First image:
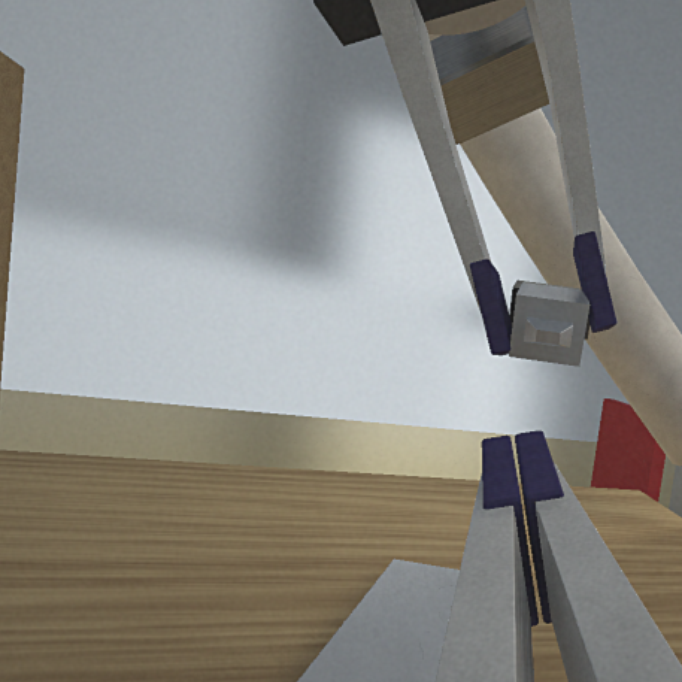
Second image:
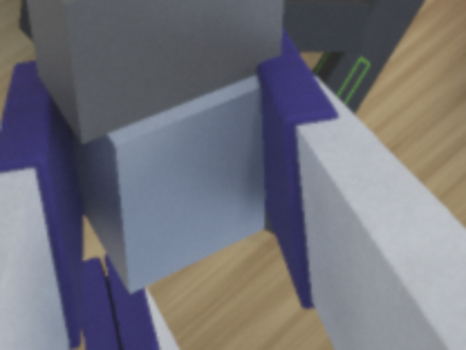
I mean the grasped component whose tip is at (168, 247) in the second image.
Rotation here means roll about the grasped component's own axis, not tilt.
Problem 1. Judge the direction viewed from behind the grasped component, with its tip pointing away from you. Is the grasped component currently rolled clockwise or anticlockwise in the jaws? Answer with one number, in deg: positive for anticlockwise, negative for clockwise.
22
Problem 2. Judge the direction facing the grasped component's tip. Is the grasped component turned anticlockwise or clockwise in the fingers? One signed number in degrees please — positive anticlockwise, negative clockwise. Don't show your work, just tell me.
-22
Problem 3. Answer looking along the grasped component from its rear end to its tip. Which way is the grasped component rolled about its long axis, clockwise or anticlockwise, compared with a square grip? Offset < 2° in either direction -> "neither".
anticlockwise
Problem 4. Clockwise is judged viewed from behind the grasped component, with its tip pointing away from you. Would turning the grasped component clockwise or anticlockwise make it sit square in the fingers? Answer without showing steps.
clockwise
